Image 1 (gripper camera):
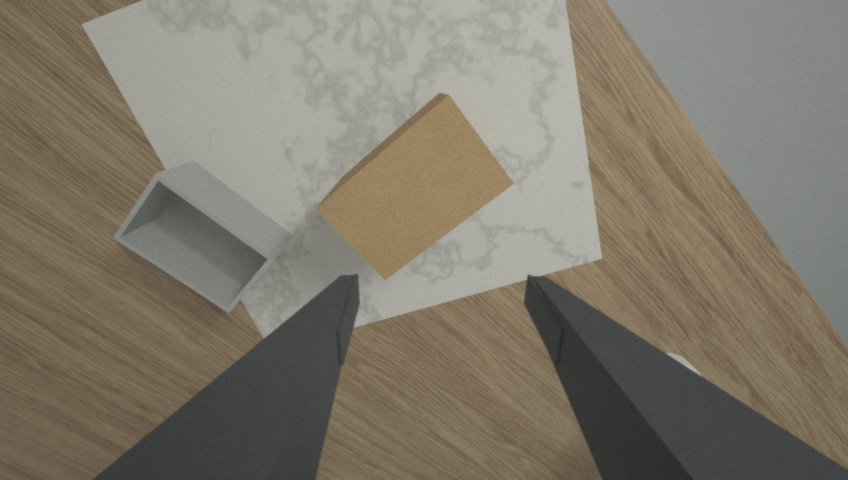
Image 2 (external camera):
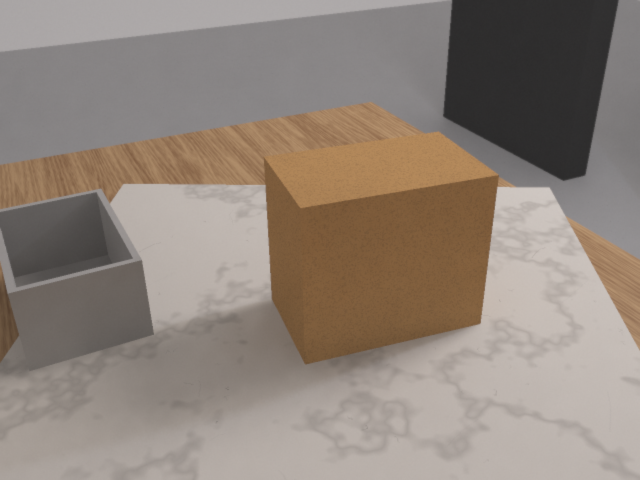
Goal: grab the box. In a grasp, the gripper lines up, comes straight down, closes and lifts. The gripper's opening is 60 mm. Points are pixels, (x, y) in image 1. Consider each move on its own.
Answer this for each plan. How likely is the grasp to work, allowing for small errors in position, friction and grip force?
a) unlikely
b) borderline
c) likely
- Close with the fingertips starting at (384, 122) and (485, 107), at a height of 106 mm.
a
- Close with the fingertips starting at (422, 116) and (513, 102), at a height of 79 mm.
a
